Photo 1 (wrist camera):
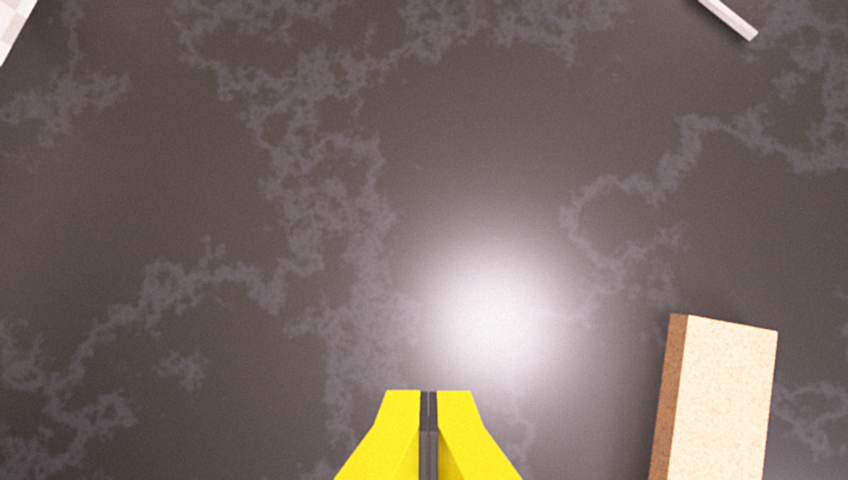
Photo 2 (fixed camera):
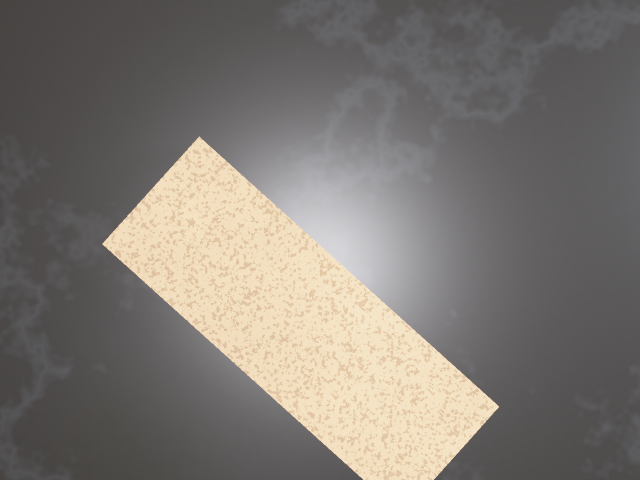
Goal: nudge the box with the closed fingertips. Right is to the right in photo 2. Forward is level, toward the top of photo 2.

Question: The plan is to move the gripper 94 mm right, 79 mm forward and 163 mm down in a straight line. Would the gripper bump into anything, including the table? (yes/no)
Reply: yes
